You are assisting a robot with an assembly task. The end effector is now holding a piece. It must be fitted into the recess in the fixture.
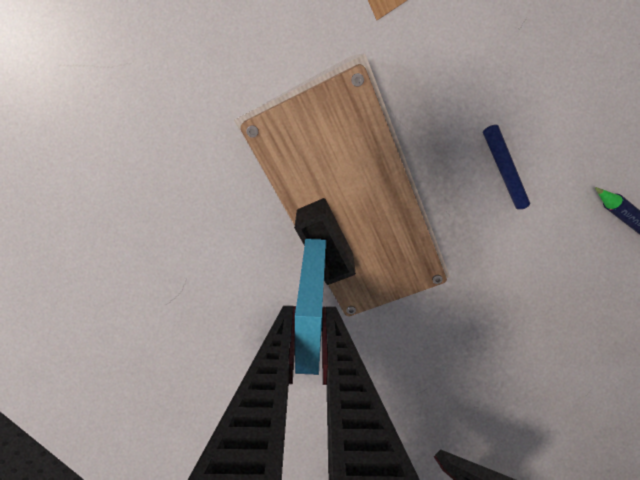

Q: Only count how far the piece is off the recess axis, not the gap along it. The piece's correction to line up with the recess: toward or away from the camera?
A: Toward

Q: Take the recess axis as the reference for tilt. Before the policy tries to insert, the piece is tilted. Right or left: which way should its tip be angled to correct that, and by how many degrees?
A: Left, 2 degrees

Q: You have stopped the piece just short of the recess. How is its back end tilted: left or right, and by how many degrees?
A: Left, 2°

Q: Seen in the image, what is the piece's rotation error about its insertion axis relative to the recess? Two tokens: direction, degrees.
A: clockwise 27

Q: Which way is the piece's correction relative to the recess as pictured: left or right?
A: Right

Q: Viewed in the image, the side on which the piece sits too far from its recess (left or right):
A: Left

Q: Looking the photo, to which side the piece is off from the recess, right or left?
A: Left

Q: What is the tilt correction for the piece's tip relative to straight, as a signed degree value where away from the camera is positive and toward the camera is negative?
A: +2°

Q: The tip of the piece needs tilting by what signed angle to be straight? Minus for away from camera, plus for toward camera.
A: -2°
